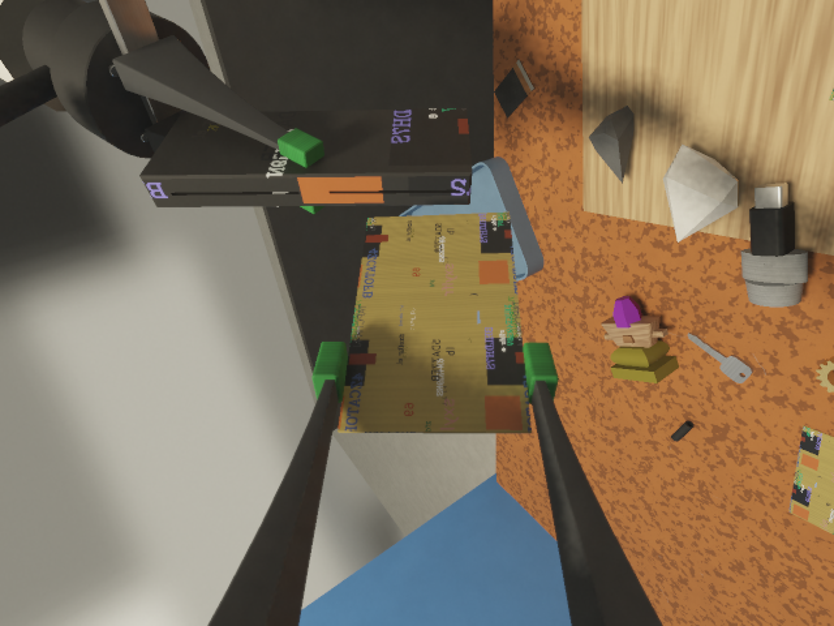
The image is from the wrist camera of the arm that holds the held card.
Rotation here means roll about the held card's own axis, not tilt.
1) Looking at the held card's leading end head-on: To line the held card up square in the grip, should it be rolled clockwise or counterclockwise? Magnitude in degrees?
counterclockwise, 4°
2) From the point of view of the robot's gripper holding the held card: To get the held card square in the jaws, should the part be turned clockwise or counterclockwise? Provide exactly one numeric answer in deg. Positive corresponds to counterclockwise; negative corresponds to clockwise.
-4
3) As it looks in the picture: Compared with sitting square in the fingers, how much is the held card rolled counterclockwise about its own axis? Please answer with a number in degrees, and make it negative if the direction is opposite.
4
